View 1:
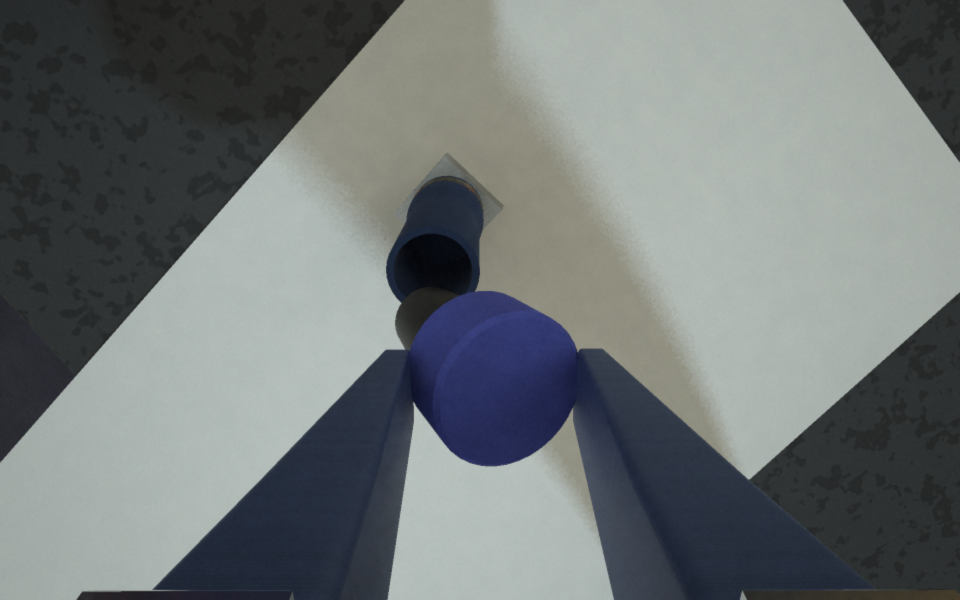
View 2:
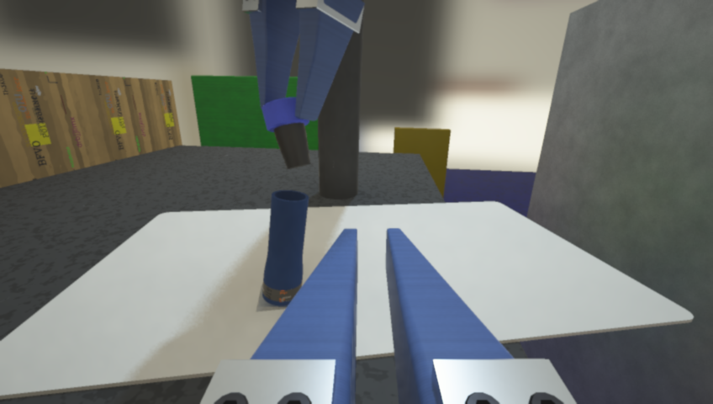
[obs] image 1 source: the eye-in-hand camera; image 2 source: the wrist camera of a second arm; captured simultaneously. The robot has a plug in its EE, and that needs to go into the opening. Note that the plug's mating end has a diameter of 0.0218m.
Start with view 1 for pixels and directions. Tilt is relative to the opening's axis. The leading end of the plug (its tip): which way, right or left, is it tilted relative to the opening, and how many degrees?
Left, 23°

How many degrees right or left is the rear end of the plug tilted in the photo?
23° right.

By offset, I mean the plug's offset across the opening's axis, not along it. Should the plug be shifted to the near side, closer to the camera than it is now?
Yes

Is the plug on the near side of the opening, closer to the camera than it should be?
No

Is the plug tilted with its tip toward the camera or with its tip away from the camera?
It's tilted 10° with its tip away from the camera.

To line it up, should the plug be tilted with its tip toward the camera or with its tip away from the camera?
Tilt it 10° with its tip toward the camera.

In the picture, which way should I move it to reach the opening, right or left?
left
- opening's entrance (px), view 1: [432, 272]
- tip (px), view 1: [428, 319]
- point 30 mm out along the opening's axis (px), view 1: [423, 310]
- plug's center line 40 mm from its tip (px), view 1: [499, 381]
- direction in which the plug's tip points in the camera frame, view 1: [-0.41, -0.25, 0.88]
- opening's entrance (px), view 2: [290, 195]
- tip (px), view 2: [298, 166]
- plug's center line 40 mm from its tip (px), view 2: [285, 111]
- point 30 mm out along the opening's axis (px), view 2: [294, 155]
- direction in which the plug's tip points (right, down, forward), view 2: [0.23, 0.97, 0.10]
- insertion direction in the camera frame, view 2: [-0.15, 0.94, 0.30]
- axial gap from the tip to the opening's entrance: 21 mm
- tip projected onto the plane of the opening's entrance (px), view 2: [296, 194]
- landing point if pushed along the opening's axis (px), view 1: [434, 291]

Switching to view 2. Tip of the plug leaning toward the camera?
Yes

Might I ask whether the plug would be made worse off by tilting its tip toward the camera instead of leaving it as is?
Yes
